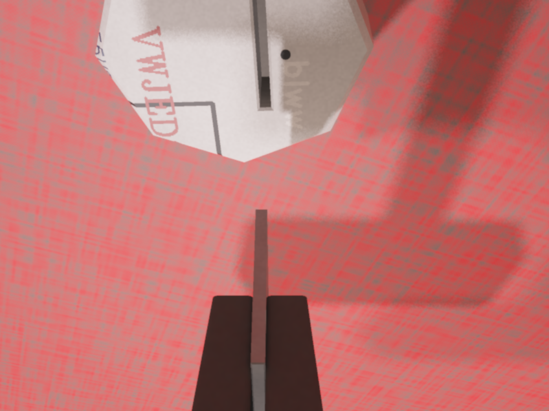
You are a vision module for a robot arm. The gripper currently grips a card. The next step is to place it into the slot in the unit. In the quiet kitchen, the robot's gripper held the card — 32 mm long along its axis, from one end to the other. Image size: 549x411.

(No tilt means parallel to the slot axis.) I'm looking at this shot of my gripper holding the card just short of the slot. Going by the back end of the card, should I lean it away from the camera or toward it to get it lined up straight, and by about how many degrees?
Toward the camera, 2°

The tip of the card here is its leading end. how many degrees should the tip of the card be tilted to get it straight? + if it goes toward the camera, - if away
-2°

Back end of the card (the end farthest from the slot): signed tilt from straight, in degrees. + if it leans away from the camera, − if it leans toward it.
2°

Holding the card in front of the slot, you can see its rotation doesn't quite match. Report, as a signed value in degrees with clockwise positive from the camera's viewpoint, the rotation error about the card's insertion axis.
+2 degrees

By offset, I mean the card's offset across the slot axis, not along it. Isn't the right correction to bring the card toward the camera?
Yes

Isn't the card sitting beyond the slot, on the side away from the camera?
Yes

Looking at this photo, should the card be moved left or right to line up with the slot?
It should be moved left.

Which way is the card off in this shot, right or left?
It's off to the right.

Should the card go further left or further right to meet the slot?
left
